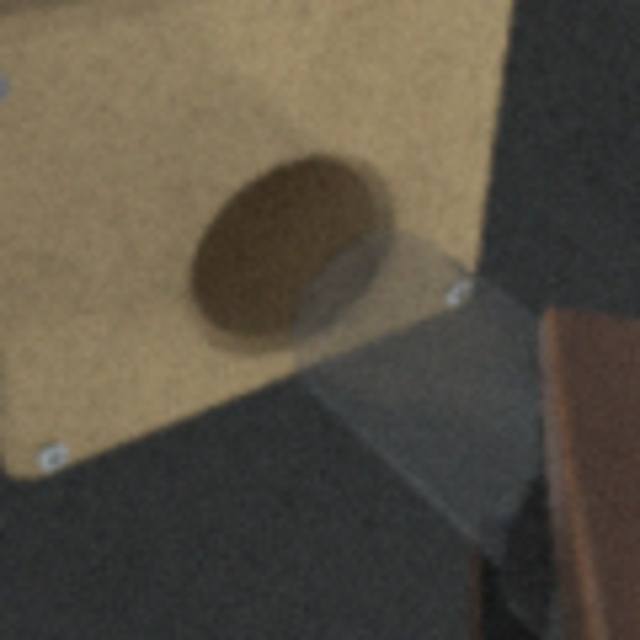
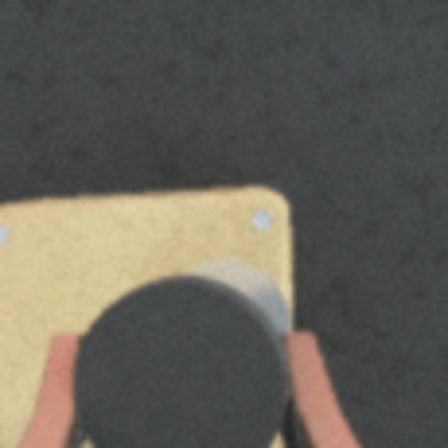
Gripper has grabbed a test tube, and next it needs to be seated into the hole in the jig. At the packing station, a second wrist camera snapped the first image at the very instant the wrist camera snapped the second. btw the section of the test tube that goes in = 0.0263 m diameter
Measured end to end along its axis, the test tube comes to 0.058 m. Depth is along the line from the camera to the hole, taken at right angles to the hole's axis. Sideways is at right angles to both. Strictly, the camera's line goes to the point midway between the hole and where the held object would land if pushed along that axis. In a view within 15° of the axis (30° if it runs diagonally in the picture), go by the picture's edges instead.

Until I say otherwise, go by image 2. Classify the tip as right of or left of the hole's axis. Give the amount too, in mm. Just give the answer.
8.4 mm right

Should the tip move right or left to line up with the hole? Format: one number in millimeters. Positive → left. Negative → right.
8.4

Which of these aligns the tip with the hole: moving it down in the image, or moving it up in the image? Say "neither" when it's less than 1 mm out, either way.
Down

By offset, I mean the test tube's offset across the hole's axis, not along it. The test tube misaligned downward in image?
No

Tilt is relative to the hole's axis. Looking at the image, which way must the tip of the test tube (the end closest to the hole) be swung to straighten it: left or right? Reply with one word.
left

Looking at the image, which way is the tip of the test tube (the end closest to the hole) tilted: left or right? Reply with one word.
right
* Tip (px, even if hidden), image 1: [368, 312]
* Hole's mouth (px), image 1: [294, 258]
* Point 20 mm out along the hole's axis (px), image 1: [378, 346]
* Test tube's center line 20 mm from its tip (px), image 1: [454, 384]
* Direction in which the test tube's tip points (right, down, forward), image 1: [-0.61, -0.49, 0.62]
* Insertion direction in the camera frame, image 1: [-0.60, -0.60, 0.53]
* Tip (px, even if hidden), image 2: [225, 323]
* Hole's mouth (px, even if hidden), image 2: [184, 359]
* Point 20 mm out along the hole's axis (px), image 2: [181, 381]
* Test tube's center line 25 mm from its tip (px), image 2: [208, 346]
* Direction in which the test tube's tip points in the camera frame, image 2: [0.22, -0.15, 0.96]
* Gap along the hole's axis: 5.8 mm
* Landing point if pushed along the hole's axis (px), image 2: [224, 318]
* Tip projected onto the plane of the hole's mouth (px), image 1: [345, 289]

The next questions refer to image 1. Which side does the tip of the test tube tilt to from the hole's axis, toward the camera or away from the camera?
Away
